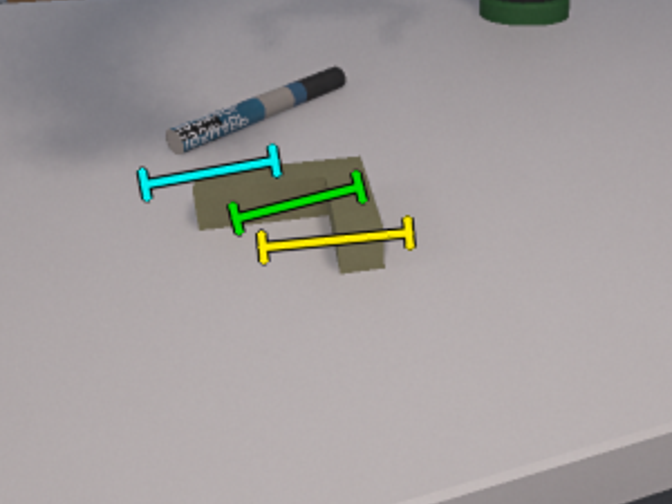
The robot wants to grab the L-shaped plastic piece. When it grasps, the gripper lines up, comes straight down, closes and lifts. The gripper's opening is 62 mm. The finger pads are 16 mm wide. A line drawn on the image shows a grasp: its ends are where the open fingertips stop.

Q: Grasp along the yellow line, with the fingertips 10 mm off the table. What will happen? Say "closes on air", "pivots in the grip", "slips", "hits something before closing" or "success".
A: success
